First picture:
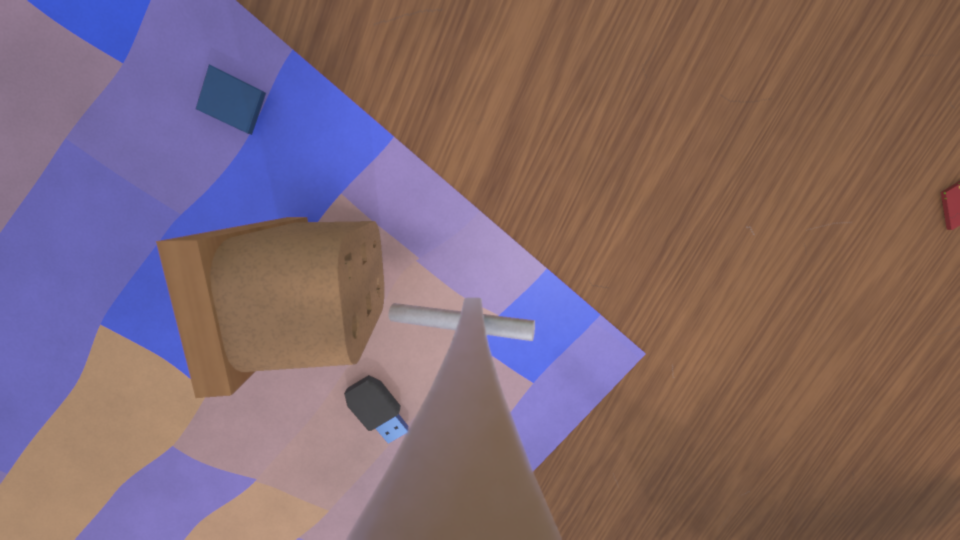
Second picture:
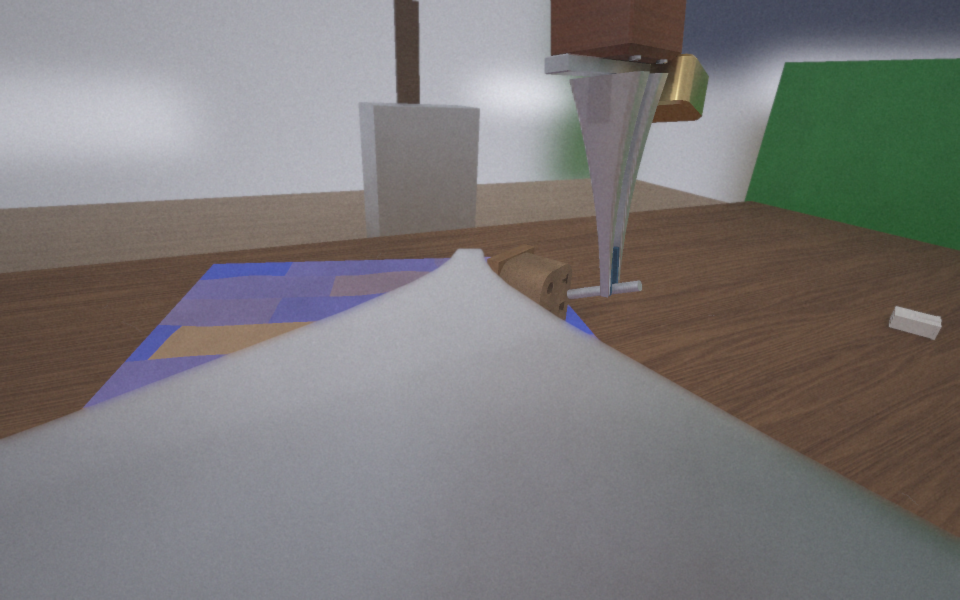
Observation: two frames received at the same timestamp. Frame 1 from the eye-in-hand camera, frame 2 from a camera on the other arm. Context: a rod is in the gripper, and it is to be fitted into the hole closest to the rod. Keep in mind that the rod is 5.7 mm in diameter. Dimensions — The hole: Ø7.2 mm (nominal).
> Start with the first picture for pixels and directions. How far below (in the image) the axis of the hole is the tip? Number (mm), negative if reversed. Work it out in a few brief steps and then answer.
Tip at [393, 312], hole at [355, 325]
Gap along the axis ≈ 11.3 mm
Pushed straight in, it lands at [355, 314]
Its miss has a component of 11.2 px toward the top of the picture
Scale that way ≈ 3.33 px/mm
Offset = 11.2 / 3.33 = 3.4 mm
=> -3.4

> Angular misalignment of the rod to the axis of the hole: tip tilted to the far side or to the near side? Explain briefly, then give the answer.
If it were straight, the rod would be seen about 82° from end-on
It's seen about 60° from end-on
Its rear end leans 82 - 60 = 22° to the near side, so its tip points to the far side
=> far side

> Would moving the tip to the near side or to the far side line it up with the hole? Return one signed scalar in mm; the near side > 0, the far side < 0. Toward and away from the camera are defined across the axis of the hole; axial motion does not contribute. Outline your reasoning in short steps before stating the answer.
The first picture: tip at [393, 312], hole at [355, 325]
The second picture: tip at [569, 294], hole at [550, 288]
Let g be the gap along the axis, d the offset away from the first picture's camera, and s the offset downward in the first picture
s ≈ -3.4 mm
In the first picture it looks 11.0 mm out along the axis: 0.97 g + 0.25 d = 11.0
In the second picture it looks -0.1 mm across the axis (down is positive): 1.0 d + 0.06 s = -0.1
Solving: g = 11.3 mm, d = 0.1 mm
=> 0.1

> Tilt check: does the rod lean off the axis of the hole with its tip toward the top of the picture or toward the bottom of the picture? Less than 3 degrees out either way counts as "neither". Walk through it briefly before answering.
Tip at [393, 312]
30 mm back along its center line: [487, 324]
If it were straight, that would be at [489, 307]
The difference has a component of 16.6 px toward the bottom of the picture
At about 3.36 px/mm, that's 16.6 / 3.36 = 4.9 mm
Its rear end leans asin(4.9 / 30) = 9° that way, so its tip points toward the top of the picture
=> up
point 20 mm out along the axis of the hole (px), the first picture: [422, 321]
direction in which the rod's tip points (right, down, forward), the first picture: [-0.96, -0.08, 0.28]
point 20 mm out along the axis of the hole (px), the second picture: [580, 298]
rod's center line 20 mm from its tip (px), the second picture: [600, 290]
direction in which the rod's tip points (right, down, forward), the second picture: [-0.73, 0.10, 0.68]
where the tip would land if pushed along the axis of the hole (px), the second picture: [552, 289]

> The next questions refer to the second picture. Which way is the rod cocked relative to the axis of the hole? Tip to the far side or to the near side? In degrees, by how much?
12 degrees to the far side

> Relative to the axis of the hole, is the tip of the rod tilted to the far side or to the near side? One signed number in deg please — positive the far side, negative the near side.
12
